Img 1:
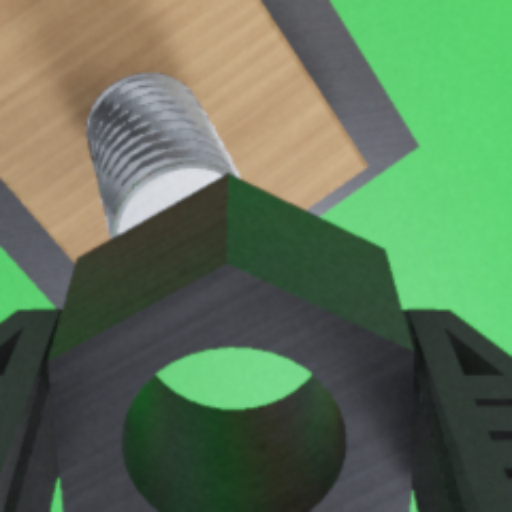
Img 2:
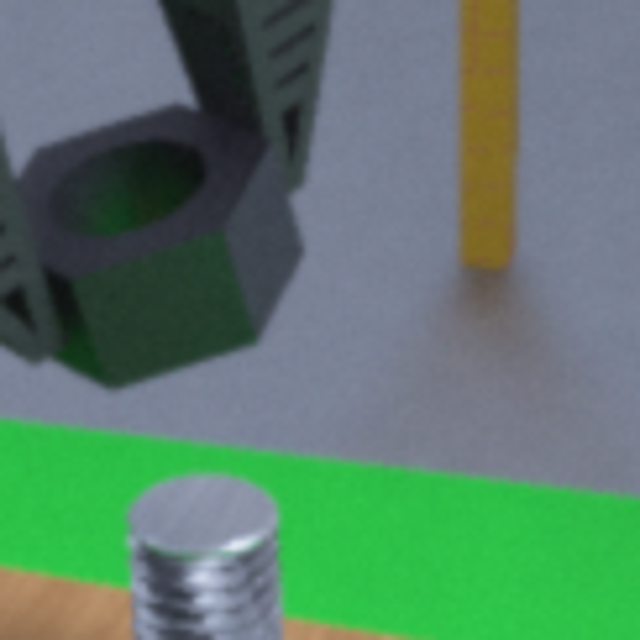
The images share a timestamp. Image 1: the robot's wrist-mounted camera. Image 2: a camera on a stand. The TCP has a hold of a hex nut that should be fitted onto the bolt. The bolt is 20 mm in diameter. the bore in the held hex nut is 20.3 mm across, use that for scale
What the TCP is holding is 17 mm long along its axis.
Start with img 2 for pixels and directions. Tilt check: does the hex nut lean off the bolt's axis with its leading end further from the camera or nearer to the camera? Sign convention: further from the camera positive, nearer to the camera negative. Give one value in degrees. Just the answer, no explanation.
+7
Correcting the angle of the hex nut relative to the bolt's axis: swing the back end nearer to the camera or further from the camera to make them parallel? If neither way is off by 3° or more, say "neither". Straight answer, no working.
further
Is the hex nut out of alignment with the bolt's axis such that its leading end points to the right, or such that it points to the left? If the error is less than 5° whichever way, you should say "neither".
right
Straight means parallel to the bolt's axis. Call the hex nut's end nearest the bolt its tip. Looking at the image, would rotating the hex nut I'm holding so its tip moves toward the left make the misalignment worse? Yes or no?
No
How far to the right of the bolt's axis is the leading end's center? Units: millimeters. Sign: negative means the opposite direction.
-3
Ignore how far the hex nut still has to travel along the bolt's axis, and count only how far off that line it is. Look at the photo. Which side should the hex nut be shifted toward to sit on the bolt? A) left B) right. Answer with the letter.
B
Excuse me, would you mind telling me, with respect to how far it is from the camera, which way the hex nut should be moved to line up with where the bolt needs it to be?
Nearer the camera
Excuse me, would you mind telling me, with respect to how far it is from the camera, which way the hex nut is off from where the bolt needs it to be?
Too far from the camera
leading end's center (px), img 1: [234, 328]
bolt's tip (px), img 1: [185, 229]
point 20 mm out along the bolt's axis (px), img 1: [220, 320]
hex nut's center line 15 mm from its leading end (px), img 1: [234, 429]
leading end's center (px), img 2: [163, 299]
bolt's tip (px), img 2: [202, 510]
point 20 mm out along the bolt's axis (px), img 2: [195, 372]
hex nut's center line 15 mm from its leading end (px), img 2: [130, 200]
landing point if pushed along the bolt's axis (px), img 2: [174, 496]
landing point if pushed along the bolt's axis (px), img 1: [180, 196]
